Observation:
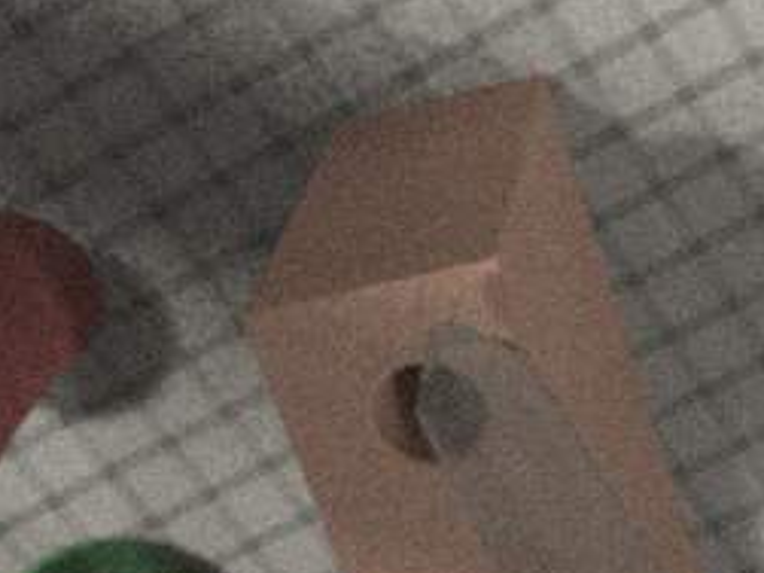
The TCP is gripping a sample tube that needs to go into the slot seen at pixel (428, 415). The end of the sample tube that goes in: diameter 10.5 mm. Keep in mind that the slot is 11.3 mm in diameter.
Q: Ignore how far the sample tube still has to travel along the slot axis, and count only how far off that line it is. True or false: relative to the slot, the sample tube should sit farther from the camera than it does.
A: True
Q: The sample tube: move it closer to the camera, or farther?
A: Farther
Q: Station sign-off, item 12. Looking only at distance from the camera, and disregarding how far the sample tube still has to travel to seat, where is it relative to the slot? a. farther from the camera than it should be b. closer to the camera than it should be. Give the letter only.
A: b
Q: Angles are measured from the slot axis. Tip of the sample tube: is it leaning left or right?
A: Left.
